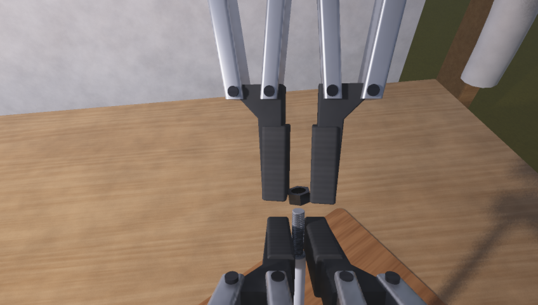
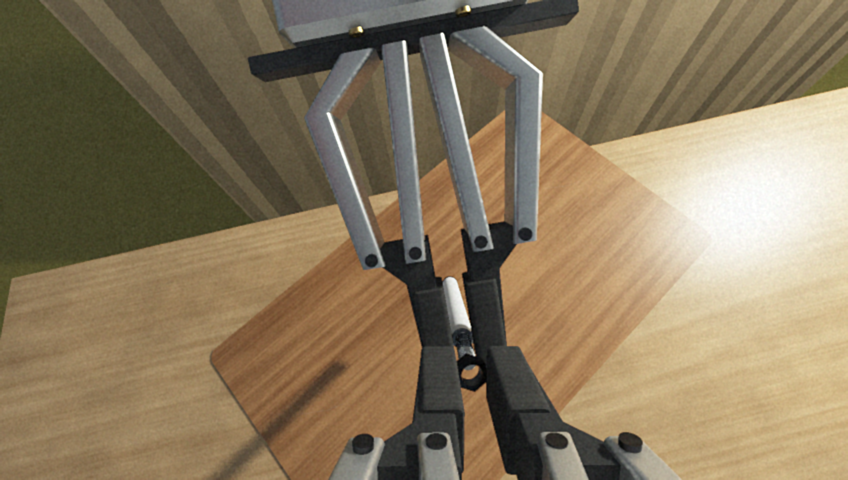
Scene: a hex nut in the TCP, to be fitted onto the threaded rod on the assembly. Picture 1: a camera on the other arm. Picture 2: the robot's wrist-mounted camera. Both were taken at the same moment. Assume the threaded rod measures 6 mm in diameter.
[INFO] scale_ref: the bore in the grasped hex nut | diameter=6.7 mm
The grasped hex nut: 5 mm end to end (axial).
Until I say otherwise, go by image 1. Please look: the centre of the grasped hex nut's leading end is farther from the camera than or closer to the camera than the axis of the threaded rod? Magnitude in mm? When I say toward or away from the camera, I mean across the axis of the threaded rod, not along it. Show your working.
Image 1: leading end at (299, 200), threaded rod at (298, 210)
Image 2: leading end at (468, 369), threaded rod at (468, 362)
Let g be the gap along the axis, d the offset away from image 1's camera, and s the offset to the right in image 1
s ≈ 0.3 mm
In image 1 it looks 4.4 mm out along the axis: 0.89 g + 0.45 d = 4.4
In image 2 it looks 2.0 mm out along the axis: 0.4 g + 0.9 d - 0.17 s = 2.0
Solving: g = 4.9 mm, d = 0.1 mm
Answer: farther, 0.1 mm
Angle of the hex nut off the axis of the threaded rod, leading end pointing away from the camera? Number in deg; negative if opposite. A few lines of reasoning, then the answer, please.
If it were straight, the hex nut would be seen about 65° from end-on
It's seen about 64° from end-on
Its back end leans 65 - 64 = 1° closer to the camera, so its leading end points farther from the camera
Answer: +1
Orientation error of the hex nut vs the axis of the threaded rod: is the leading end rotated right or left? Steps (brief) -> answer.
Leading end at (299, 200)
10 mm back along its center line: (297, 180)
If it were straight, that would be at (300, 180)
The difference has a component of 2.8 px left
At about 2.24 px/mm, that's 2.8 / 2.24 = 1.2 mm
Its back end leans asin(1.2 / 10) = 7° that way, so its leading end points right
Answer: right
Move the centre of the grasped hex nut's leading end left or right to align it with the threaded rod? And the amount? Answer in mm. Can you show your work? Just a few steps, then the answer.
Leading end at (299, 200), threaded rod at (298, 210)
Gap along the axis ≈ 4.9 mm
Pushed straight on, it lands at (299, 210)
Its miss has a component of 0.6 px right
Scale that way ≈ 2.17 px/mm
Offset = 0.6 / 2.17 = 0.3 mm
Answer: left, 0.3 mm
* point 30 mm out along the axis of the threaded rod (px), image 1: (300, 147)
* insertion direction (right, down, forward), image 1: [0.00, 0.97, 0.25]
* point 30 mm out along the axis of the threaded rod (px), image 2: (478, 408)
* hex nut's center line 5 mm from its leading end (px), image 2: (472, 375)
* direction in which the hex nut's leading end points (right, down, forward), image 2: [-0.10, -0.08, 0.99]
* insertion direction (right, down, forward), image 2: [0.02, -0.11, 0.99]
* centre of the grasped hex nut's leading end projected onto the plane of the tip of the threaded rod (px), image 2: (467, 362)
